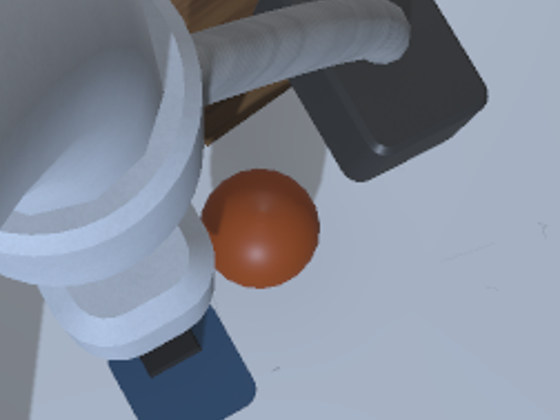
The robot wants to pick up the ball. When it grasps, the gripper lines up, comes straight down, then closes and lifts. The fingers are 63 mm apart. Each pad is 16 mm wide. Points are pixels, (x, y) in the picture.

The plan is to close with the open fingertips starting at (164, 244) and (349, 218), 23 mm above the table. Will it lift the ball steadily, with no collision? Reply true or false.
true
